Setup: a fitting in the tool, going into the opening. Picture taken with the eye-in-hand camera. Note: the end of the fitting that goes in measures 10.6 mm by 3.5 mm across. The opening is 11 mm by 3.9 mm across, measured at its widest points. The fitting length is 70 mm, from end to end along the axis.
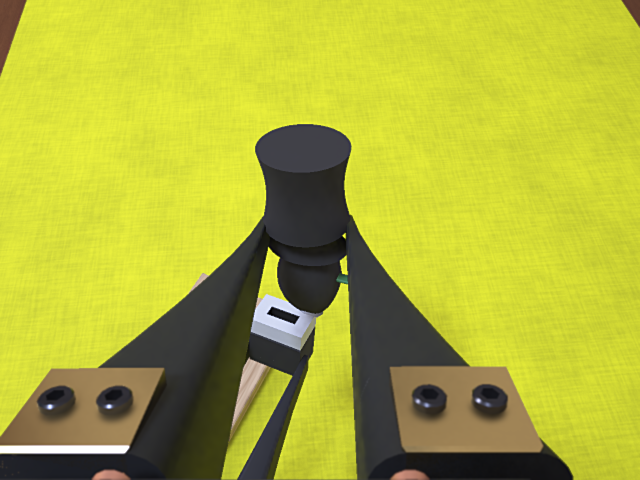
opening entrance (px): (283, 315)
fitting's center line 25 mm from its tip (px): (308, 262)
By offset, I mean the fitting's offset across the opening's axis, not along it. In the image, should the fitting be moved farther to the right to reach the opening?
No
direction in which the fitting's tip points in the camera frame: [0.02, 0.77, 0.63]
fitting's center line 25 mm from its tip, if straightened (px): (315, 262)
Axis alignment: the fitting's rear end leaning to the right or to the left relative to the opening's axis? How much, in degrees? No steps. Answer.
5° left
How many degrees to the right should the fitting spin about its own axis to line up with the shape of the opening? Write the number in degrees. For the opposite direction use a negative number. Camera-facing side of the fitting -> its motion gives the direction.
-1
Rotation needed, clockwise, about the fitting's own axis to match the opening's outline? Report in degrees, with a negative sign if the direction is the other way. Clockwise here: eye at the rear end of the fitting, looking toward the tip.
1
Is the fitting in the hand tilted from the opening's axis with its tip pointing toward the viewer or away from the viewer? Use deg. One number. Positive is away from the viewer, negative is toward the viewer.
1
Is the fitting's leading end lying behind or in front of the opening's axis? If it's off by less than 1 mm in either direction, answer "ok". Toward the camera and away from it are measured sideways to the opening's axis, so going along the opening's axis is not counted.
ok
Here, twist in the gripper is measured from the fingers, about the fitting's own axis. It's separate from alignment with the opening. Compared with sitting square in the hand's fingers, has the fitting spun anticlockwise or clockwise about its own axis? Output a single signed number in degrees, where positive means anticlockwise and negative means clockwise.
-21
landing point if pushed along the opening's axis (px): (311, 317)
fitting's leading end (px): (311, 313)
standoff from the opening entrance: 2 mm
